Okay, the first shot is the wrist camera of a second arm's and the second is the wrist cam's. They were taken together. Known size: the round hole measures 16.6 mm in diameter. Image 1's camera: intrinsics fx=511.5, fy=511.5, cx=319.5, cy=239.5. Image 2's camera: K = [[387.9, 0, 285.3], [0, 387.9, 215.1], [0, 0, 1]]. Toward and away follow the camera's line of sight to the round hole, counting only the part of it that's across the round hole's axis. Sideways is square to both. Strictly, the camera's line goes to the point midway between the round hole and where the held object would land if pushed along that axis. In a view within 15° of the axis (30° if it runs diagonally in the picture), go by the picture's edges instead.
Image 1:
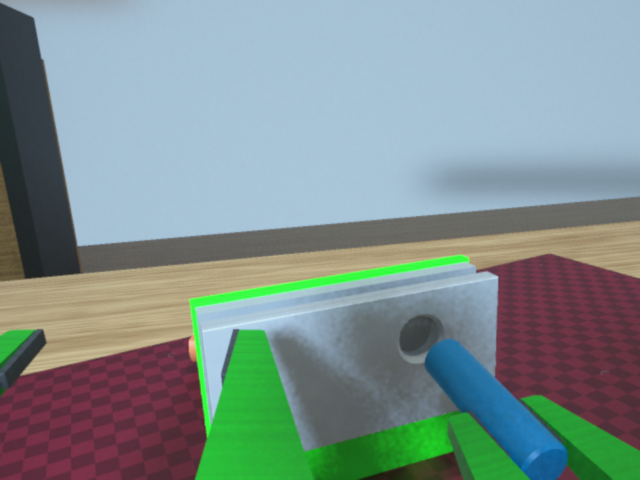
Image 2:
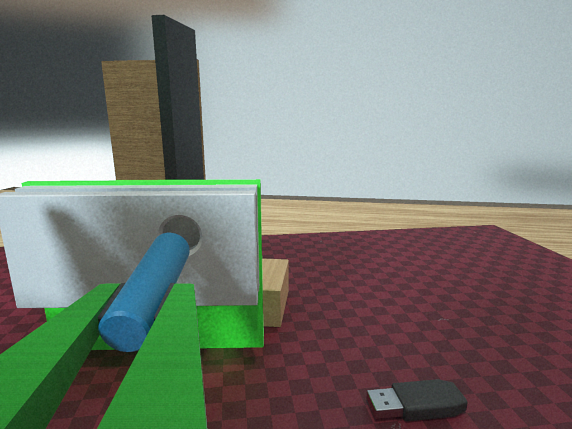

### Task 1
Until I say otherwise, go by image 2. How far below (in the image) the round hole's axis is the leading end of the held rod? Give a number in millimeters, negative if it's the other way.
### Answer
0.2

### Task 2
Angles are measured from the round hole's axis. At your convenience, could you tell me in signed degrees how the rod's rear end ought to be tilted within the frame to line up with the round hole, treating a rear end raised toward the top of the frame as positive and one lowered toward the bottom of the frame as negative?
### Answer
+8°

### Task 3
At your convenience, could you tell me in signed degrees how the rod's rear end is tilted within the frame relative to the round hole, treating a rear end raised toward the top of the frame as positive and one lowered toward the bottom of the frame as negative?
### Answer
-8°

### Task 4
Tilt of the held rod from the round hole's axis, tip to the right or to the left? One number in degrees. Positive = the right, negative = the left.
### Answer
1

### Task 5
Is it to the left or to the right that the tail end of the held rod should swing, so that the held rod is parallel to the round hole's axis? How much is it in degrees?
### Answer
Right, 1°
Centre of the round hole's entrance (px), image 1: (421, 339)
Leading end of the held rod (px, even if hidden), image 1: (442, 356)
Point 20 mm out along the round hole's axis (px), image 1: (451, 363)
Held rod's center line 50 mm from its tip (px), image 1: (543, 466)
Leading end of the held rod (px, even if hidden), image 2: (171, 248)
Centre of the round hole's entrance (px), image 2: (180, 236)
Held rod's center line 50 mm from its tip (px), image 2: (124, 331)
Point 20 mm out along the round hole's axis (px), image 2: (168, 252)
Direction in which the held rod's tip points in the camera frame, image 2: [0.00, -0.40, 0.92]
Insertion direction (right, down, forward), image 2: [-0.02, -0.27, 0.96]
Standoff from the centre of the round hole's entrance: 14.4 mm
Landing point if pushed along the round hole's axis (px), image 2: (180, 236)
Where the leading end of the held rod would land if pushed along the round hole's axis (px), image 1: (421, 339)
